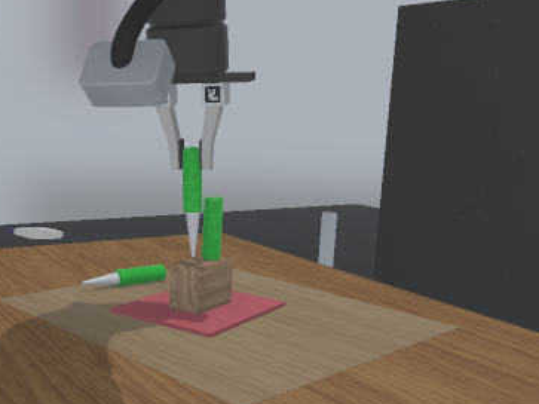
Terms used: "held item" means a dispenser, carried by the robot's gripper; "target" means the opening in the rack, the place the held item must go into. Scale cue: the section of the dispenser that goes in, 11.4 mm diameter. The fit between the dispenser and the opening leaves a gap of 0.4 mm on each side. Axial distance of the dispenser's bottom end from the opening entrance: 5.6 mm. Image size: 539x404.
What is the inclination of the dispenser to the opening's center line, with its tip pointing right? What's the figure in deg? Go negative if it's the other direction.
3

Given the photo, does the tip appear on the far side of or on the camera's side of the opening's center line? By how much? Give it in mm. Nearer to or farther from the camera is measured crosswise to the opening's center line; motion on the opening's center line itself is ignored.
Unclear from this view: probably between 16.0 mm to the camera's side and 6.0 mm to the far side. I'd look again from closer, or from another side.

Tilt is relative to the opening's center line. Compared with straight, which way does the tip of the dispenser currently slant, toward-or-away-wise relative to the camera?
Toward the camera

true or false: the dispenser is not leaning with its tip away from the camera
true

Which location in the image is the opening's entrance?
(194, 263)

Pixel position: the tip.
(193, 257)

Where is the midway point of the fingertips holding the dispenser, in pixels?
(192, 168)

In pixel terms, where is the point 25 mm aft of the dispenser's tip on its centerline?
(192, 225)

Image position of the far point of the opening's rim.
(194, 261)

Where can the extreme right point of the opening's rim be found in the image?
(202, 263)

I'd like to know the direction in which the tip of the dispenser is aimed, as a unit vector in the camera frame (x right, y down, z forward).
[0.01, 1.00, 0.03]

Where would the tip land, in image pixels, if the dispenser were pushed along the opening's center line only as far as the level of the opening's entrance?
(192, 264)

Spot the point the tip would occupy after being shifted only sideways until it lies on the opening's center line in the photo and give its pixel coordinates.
(194, 256)
